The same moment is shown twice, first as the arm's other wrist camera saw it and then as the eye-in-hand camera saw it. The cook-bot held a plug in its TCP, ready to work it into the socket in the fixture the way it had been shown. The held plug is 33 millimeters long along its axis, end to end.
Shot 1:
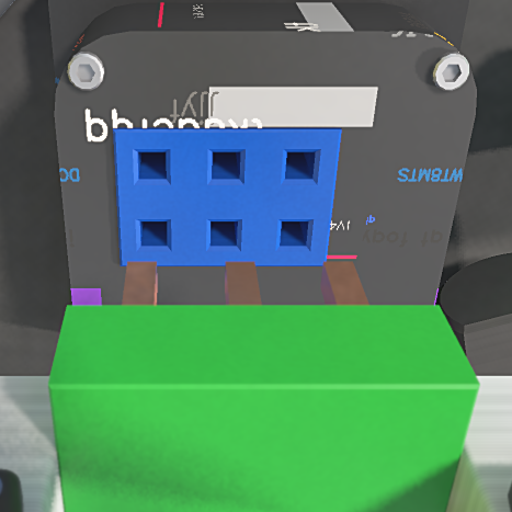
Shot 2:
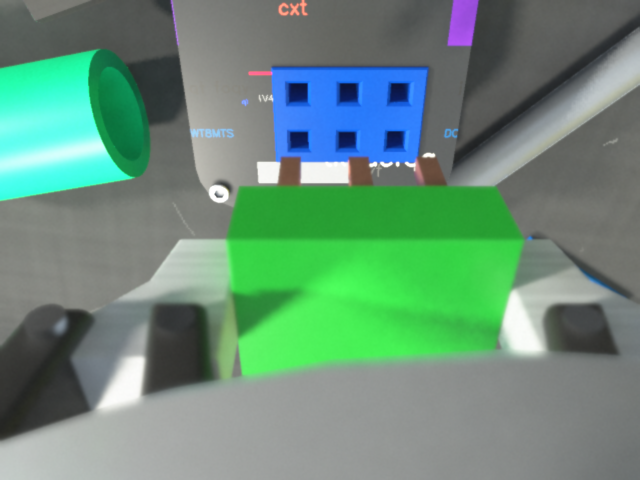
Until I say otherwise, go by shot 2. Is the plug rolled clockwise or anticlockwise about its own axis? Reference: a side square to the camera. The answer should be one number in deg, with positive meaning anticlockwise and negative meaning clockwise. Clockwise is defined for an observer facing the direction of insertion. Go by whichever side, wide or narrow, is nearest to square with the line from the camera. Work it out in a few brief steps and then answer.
Across its leading end, its midline runs from (282,194) to (431,194)
Square to the camera, that would run from (283,203) to (431,185)
So it's rolled about 8° clockwise
Answer: -8
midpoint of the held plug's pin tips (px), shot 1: (237,316)
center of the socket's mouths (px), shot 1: (225,202)
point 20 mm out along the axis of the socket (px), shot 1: (230,257)
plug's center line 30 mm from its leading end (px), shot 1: (254,475)
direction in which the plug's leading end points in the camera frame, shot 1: [0.00, -0.58, 0.82]
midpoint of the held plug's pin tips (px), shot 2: (356,194)
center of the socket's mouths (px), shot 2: (348,118)
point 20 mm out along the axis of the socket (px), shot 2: (352,155)
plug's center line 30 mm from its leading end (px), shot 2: (368,303)
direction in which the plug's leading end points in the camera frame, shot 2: [0.00, -0.58, 0.82]
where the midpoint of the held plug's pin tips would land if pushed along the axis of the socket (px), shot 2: (348,118)
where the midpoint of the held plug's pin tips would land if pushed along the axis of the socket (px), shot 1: (225,202)
